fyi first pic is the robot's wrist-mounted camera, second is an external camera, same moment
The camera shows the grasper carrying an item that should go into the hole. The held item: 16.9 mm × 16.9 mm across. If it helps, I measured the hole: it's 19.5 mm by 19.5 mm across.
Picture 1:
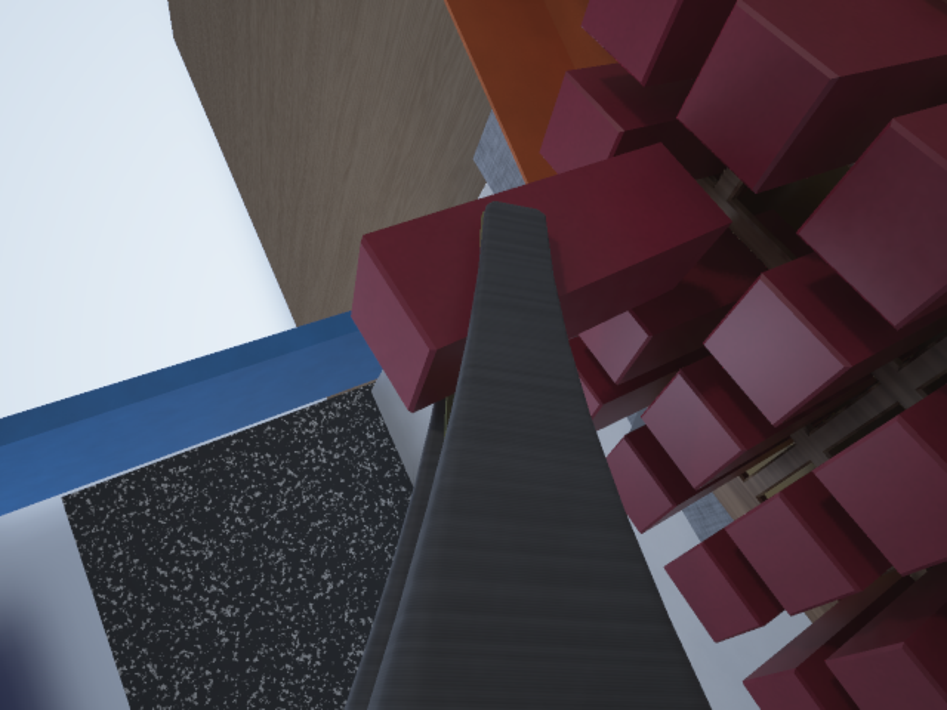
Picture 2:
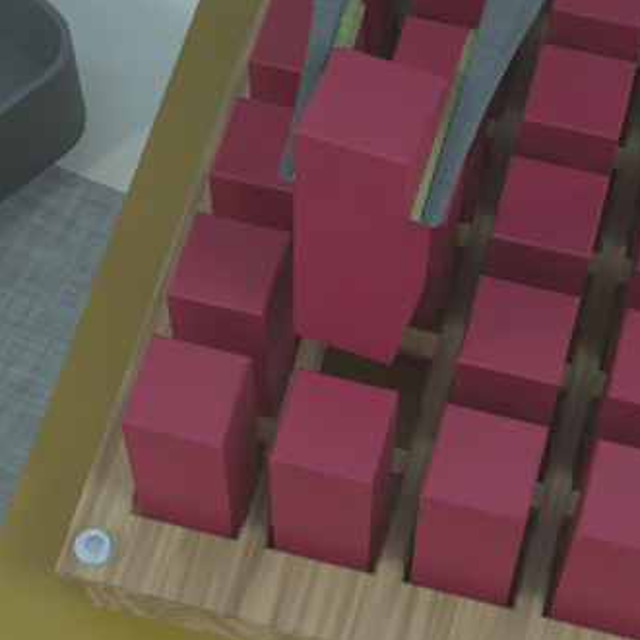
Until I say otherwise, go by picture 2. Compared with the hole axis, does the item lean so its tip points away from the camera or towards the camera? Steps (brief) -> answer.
If it were straight, the item would be seen about 30° from end-on
It's seen about 34° from end-on
Its rear end leans 34 - 30 = 4° away from the camera, so its tip points towards the camera
So: towards
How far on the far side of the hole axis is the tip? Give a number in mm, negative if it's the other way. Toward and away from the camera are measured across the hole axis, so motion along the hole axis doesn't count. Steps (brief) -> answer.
Picture 2: tip at x=359, y=310, hole at x=368, y=389
Picture 1: tip at x=669, y=218, hole at x=792, y=194
Let g be the gap along the axis, d the offset away from picture 2's camera, and s the offset to the right in picture 2
s ≈ -2.0 mm
In picture 2 it looks 12.8 mm out along the axis: 0.47 g + 0.88 d + 0.01 s = 12.8
In picture 1 it looks 17.5 mm out along the axis: 0.58 g - 0.58 d + 0.57 s = 17.5
Solving: g = 30.4 mm, d = -1.7 mm
So: -1.7
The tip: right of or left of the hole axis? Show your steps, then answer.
Tip at x=359, y=310, hole at x=368, y=389
Gap along the axis ≈ 30.8 mm
Pushed straight in, it lands at x=356, y=397
Its miss has a component of 11.3 px left
Scale that way ≈ 5.55 px/mm
Offset = 11.3 / 5.55 = 2.0 mm
So: left
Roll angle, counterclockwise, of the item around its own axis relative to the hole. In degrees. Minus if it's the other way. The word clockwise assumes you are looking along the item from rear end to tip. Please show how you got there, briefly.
Across its tip, its midline runs from x=314, y=296 to x=404, y=325
Matched to the hole, that would run from x=313, y=300 to x=406, y=321
So it's rolled about 6° clockwise
So: -6
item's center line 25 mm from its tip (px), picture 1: x=552, y=264
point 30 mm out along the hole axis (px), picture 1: x=676, y=233
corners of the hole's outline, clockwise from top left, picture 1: x=786, y=116, x=870, y=187, x=797, y=268, x=729, y=200
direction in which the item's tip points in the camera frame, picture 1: [0.81, -0.37, 0.45]
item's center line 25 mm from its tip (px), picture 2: x=364, y=219
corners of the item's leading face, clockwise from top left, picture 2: x=331, y=260, x=420, y=288, x=388, y=363, x=297, y=333
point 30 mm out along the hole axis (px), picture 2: x=372, y=304
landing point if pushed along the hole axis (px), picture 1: x=789, y=180
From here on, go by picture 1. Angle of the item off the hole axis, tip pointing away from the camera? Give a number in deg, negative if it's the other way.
2
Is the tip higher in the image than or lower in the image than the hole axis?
higher
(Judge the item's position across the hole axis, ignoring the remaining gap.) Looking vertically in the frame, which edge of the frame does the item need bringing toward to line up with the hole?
The bottom edge
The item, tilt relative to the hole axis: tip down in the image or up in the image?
up
